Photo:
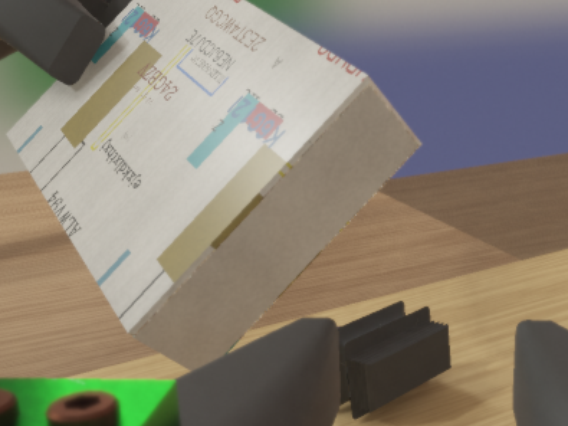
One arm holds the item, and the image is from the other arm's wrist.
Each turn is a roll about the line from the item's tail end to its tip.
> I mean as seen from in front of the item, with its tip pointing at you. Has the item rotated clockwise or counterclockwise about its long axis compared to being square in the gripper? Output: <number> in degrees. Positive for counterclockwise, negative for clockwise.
-11

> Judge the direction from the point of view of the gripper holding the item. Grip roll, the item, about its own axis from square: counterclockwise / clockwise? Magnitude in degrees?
counterclockwise, 11 deg

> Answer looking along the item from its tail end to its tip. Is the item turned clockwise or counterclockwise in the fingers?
counterclockwise
